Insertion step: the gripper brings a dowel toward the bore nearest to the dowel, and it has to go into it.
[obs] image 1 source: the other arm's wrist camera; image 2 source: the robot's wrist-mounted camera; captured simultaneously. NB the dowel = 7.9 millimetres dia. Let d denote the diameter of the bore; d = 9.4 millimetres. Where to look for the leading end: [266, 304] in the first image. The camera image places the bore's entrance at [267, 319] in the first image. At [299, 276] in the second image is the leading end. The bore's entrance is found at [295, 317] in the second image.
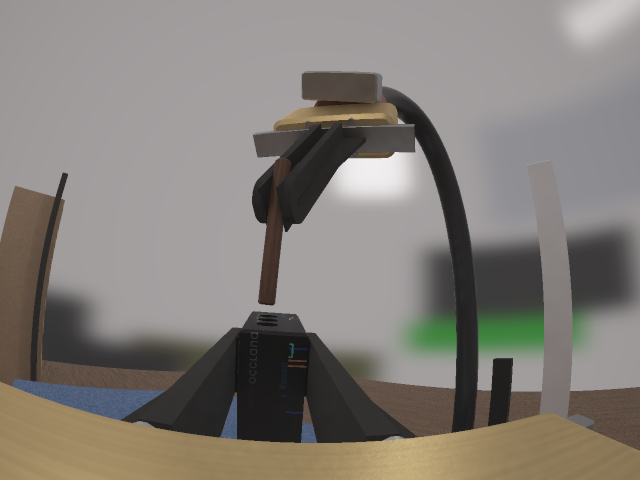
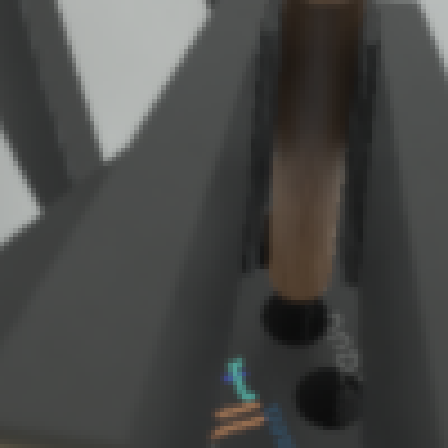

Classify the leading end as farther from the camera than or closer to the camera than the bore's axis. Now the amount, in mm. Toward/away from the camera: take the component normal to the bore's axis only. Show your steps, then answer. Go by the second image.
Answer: The second image: leading end at [299, 276], bore at [295, 317]
The first image: leading end at [266, 304], bore at [267, 319]
Let g be the gap along the axis, d the offset away from the second image's camera, and s the offset to the right in the second image
s ≈ 0.1 mm
In the second image it looks 5.6 mm out along the axis: 0.46 g + 0.89 d = 5.6
In the first image it looks 6.9 mm out along the axis: 0.99 g - 0.13 d + 0.06 s = 6.9
Solving: g = 7.3 mm, d = 2.5 mm
Answer: 2.5 mm farther

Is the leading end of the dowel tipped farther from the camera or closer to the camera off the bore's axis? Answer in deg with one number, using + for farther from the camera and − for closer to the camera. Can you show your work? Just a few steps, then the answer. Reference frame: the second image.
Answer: If it were straight, the dowel would be seen about 29° from end-on
It's seen about 24° from end-on
Its tail end leans 29 - 24 = 5° closer to the camera, so its leading end points farther from the camera
Answer: 5

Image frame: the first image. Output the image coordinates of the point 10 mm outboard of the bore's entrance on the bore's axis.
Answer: [269, 298]

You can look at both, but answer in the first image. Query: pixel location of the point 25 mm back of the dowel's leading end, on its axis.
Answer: [272, 250]

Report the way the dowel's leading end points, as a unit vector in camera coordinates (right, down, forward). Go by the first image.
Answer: [-0.09, 0.98, -0.15]

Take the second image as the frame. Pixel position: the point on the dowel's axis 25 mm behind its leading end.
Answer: [306, 190]

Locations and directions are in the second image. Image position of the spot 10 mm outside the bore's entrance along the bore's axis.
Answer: [298, 282]

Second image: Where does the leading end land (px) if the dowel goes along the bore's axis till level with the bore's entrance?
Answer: [297, 301]

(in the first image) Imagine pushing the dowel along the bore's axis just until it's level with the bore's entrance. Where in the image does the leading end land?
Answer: [265, 320]

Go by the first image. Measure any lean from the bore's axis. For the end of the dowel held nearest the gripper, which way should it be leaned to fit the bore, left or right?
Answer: left
